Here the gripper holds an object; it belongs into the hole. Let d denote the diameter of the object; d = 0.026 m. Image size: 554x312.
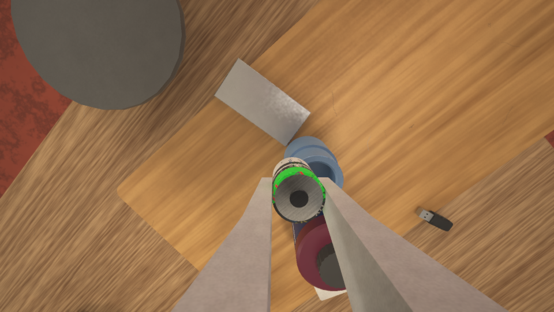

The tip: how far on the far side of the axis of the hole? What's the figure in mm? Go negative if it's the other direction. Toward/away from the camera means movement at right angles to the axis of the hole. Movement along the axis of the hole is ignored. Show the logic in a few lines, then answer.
Tip at [292, 176], hole at [316, 181]
Gap along the axis ≈ 9.4 mm
Pushed straight in, it lands at [291, 172]
Its miss has a component of 16.5 px toward the camera
Scale that way ≈ 1.35 px/mm
Offset = 16.5 / 1.35 = 12.2 mm
Final answer: -12.2
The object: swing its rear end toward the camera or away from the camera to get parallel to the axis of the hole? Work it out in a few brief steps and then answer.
If it were straight, the object would be seen about 19° from end-on
It's seen about 13° from end-on
Its rear end leans 19 - 13 = 6° toward the camera, so its tip points away from the camera
Final answer: Away
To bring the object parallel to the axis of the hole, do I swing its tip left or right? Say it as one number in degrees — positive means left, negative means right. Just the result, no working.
-2
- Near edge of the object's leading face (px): [286, 158]
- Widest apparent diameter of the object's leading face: 39 px
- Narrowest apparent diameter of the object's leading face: 38 px
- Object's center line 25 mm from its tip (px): [294, 185]
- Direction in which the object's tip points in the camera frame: [0.00, -0.14, 0.99]
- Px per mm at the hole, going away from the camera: 1.3
